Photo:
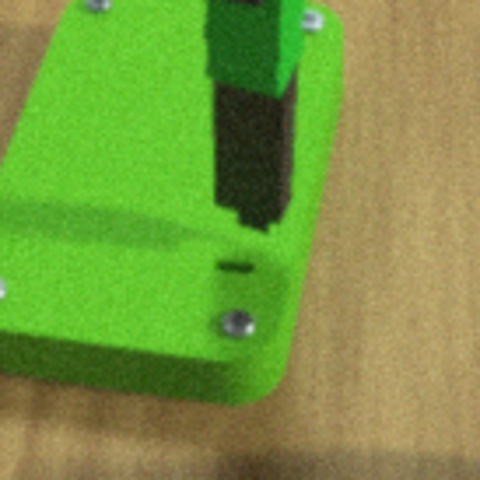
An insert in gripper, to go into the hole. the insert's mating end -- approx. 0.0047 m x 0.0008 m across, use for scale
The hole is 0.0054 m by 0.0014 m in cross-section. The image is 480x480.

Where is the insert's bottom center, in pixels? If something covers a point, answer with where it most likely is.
[253, 227]
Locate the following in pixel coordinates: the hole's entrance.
[232, 266]
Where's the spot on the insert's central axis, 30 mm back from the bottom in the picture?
[255, 70]
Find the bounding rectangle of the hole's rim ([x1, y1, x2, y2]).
[213, 260, 252, 272]
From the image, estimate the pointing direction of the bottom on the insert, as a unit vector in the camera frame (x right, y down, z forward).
[0.00, 0.59, 0.81]
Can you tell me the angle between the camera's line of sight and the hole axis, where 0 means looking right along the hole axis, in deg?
36°
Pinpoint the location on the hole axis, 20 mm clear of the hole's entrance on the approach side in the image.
[221, 169]
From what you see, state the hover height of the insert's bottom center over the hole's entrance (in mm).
2.9 mm
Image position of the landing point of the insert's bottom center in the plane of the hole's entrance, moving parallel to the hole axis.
[254, 240]
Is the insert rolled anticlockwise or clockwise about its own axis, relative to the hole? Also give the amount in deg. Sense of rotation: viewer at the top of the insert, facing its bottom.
Can't tell exactly from this view: probably between 18° clockwise and 11° anticlockwise. A closer look or another angle would help.
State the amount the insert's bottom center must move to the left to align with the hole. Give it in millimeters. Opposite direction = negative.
3.2
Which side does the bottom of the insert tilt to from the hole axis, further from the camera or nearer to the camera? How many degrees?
0°
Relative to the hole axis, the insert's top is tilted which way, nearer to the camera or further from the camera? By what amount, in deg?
0°
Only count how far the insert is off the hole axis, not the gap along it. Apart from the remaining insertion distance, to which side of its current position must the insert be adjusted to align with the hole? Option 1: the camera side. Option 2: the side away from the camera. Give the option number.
1
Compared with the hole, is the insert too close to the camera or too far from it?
Too far
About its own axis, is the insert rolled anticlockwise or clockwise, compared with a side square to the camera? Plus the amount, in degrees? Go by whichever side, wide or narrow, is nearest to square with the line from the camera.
Can't tell exactly from this view: somewhere between 38° clockwise and 10° clockwise. A closer look or another angle would help.
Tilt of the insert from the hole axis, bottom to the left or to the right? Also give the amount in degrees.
left, 4°
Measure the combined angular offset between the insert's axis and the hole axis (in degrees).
4°
